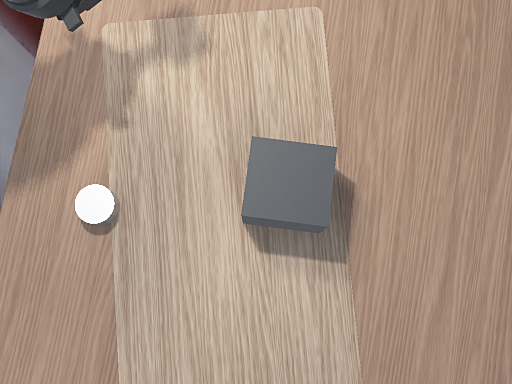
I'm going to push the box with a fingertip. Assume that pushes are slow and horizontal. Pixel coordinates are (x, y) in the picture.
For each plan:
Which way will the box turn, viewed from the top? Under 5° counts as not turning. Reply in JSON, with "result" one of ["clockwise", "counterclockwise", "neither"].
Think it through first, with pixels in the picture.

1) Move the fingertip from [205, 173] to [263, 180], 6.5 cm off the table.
Center of mass: [287, 187]
Looking along the push, its line passes 0.1 cm right of the center of mass.
That leaves almost no lever to turn it.
Answer: {"result": "neither"}
